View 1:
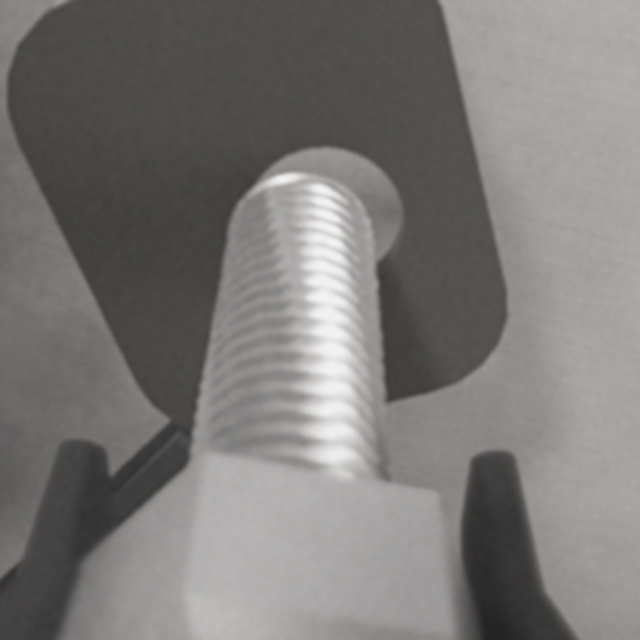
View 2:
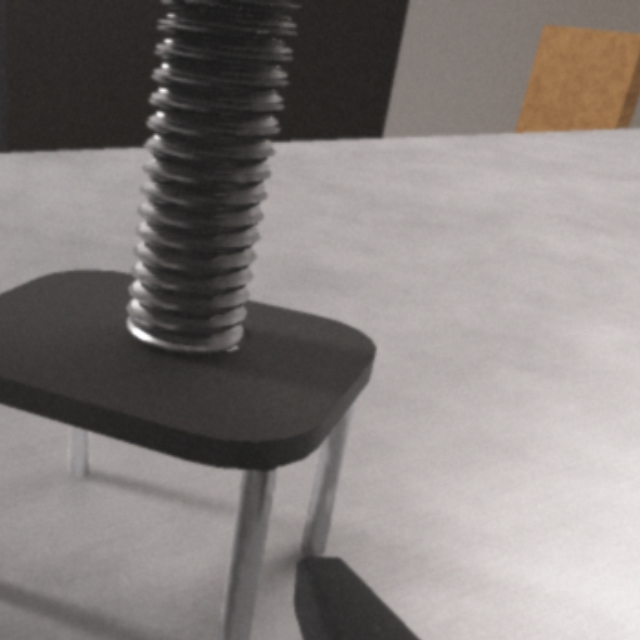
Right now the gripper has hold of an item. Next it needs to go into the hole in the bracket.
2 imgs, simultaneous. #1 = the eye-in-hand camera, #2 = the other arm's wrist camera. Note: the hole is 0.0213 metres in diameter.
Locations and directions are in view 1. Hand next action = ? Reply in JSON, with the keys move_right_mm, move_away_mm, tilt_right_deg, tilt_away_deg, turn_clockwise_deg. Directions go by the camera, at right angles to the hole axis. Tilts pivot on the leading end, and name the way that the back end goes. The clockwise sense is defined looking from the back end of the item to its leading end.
{"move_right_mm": 3.1, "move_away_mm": -1.8, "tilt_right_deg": -1, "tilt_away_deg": -3, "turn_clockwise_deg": 0}
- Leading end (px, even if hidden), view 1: (301, 237)
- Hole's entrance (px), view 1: (325, 224)
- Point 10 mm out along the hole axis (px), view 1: (323, 258)
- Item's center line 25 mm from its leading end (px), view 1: (295, 340)
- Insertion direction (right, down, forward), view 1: [0.02, -0.59, 0.81]
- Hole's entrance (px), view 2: (188, 329)
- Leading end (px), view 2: (183, 333)
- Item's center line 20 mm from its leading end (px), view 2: (200, 213)
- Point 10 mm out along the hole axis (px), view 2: (193, 272)
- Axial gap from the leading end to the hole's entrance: 1 mm
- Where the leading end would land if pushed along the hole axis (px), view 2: (182, 336)
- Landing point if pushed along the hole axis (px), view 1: (301, 235)

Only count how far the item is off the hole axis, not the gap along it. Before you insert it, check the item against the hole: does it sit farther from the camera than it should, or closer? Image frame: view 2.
Closer

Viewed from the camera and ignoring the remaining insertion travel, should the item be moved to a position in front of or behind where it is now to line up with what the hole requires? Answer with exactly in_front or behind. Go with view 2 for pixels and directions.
behind
